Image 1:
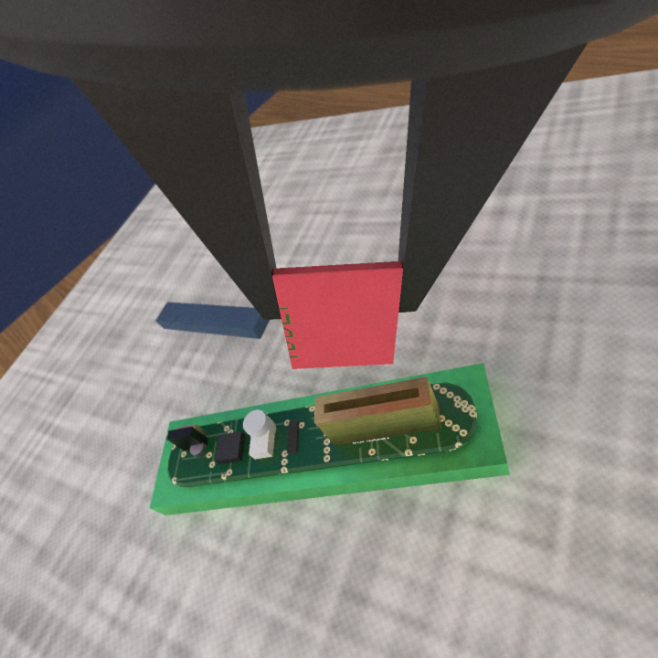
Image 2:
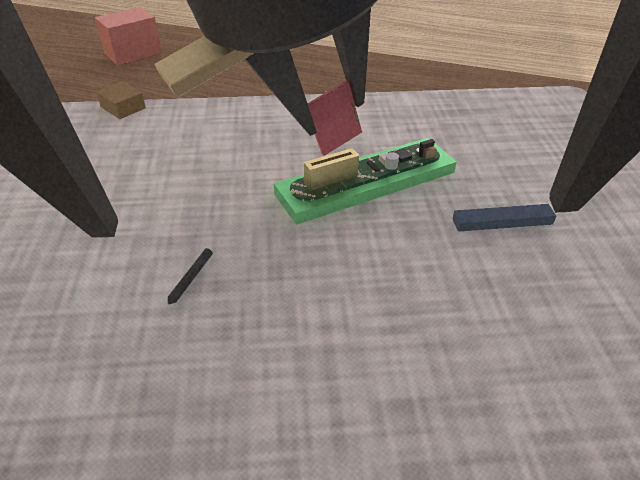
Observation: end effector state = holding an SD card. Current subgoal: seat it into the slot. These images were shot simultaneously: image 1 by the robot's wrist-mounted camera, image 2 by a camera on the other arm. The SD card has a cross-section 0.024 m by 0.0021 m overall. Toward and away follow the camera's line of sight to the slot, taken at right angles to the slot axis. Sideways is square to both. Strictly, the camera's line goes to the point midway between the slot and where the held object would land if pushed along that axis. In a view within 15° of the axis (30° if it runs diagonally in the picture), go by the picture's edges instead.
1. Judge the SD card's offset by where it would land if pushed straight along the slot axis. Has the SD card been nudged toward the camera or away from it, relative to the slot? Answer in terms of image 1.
Away from it
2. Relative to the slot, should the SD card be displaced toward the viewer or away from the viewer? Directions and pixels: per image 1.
Toward the viewer
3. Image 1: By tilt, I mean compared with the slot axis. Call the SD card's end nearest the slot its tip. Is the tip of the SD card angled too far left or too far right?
Too far left
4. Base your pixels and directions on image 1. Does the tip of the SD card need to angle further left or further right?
Further right
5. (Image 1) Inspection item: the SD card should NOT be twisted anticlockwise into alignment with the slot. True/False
True
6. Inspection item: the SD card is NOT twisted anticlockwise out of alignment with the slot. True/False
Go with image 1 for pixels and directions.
False
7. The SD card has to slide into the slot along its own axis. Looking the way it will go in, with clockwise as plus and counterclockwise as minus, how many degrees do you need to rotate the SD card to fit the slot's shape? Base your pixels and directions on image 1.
+2°
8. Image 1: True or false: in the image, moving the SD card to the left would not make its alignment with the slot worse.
False
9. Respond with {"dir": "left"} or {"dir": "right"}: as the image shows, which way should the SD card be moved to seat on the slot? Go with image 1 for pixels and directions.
{"dir": "right"}
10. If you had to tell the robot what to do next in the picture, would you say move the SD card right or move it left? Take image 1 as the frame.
I'd say move it right.
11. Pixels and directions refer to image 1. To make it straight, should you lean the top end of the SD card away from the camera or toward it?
away
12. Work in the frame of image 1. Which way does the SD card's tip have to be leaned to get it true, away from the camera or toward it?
Toward
